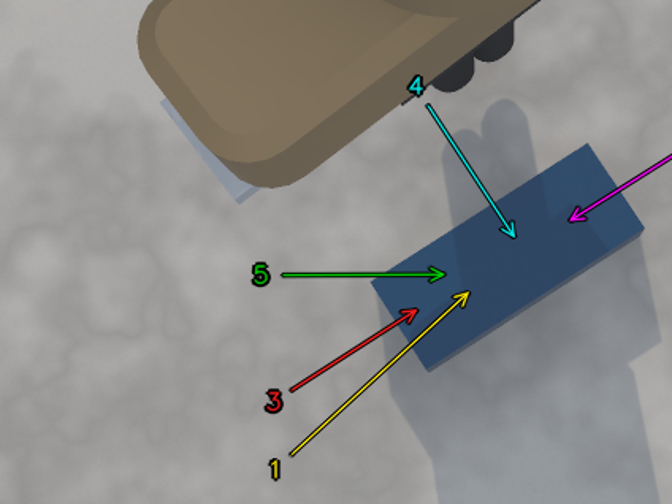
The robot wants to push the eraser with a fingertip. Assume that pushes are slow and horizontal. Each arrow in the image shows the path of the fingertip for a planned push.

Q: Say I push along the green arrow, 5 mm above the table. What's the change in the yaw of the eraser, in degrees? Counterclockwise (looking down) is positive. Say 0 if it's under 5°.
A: 17

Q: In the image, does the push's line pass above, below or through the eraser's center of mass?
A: Below it

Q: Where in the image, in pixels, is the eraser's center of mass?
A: (507, 258)

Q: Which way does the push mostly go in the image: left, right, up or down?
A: right
